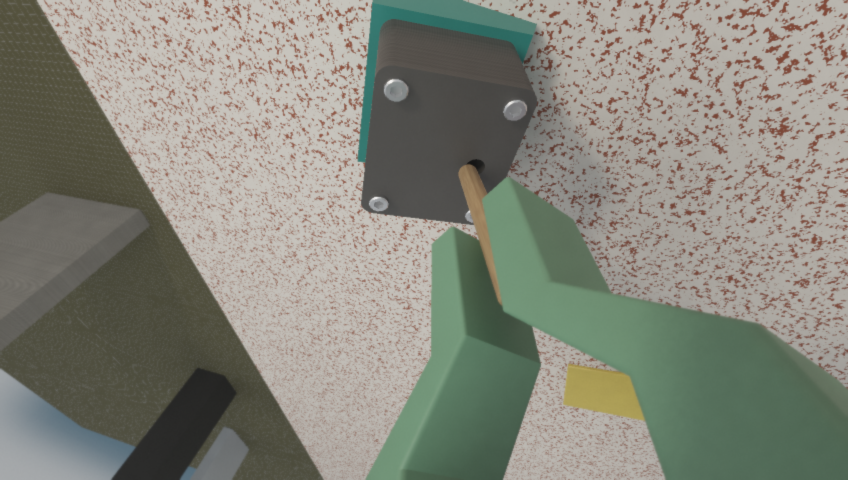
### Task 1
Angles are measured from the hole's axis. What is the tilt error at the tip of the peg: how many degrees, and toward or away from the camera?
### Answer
18° away from the camera
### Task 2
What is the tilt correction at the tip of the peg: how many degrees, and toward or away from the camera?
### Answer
18° toward the camera
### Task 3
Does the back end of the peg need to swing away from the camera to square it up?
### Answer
Yes
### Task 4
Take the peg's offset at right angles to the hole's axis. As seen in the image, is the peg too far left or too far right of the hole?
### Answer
Too far left
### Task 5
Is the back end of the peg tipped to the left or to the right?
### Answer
right
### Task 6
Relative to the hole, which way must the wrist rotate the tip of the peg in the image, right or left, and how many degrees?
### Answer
Right, 4 degrees
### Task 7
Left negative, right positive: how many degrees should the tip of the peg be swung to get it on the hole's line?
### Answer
4°
